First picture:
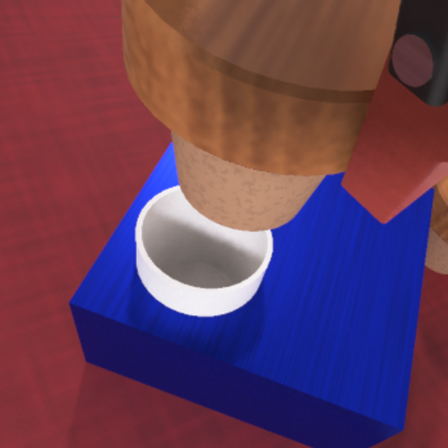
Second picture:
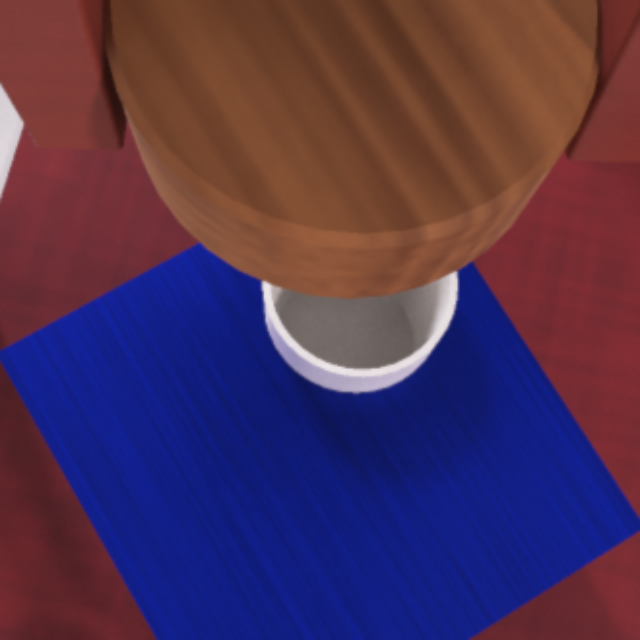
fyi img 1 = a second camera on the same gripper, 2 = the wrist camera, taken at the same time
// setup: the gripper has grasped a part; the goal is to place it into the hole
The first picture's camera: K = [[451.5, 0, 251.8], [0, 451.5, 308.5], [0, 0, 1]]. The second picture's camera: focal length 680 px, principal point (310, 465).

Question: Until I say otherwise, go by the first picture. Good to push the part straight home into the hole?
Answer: No. Move the part 6 mm left and 5 mm away from the camera. Then slide it straight in.
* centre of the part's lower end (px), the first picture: (242, 180)
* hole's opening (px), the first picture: (206, 234)
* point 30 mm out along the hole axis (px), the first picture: (222, 147)
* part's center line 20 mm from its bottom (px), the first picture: (263, 98)
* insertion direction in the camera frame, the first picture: [-0.20, 0.48, 0.85]
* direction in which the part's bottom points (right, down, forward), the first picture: [-0.20, 0.49, 0.85]
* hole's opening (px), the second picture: (360, 281)
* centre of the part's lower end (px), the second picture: (329, 208)
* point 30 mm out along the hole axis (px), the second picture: (383, 198)
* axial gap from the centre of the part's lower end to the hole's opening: 27 mm
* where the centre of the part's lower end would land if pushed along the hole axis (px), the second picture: (320, 280)
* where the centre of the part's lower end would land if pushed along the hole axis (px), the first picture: (223, 254)
